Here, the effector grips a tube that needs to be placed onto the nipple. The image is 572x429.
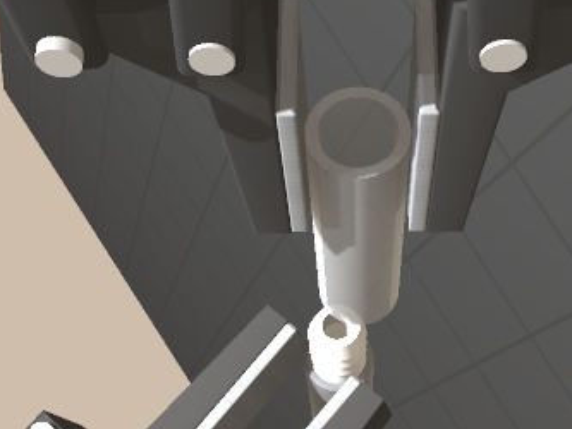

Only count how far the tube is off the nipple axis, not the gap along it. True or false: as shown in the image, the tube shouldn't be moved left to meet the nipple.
False
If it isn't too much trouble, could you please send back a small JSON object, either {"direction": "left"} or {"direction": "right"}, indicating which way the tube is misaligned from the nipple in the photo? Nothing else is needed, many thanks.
{"direction": "right"}
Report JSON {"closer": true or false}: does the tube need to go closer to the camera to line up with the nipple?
{"closer": true}
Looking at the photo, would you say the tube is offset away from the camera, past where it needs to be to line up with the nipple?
Yes
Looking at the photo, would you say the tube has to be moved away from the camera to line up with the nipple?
No
